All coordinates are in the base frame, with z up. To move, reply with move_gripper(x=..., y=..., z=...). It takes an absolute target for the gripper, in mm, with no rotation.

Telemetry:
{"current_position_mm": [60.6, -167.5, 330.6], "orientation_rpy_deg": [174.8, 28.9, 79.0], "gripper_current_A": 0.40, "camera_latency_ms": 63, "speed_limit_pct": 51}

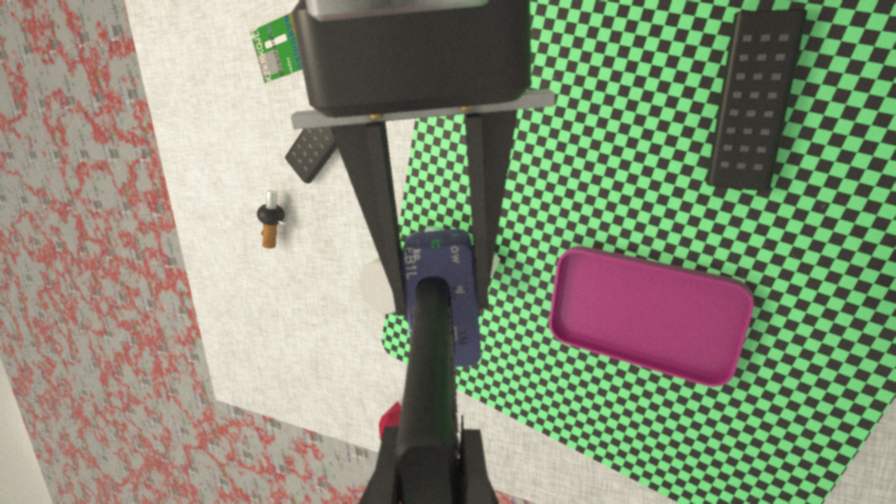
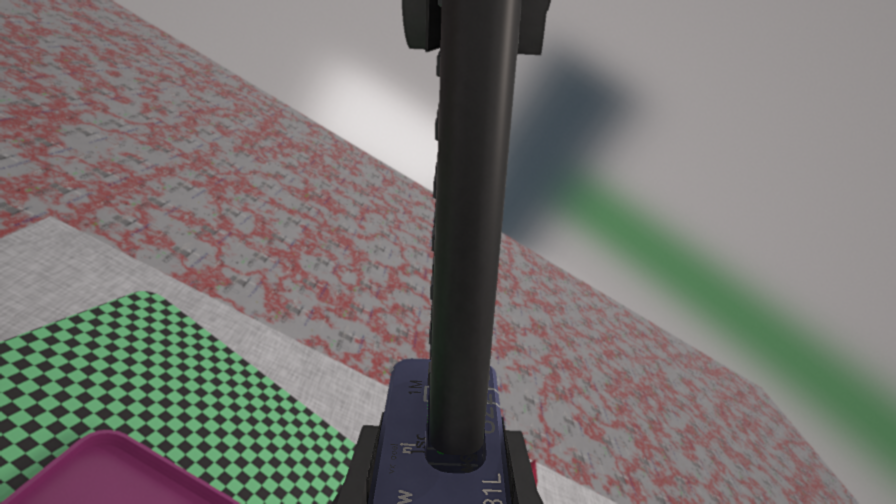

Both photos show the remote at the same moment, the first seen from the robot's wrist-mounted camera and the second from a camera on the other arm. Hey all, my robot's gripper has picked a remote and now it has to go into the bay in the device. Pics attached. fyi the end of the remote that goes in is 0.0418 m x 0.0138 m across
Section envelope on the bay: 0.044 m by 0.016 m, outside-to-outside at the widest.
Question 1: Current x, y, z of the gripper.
[60.6, -167.5, 330.6]
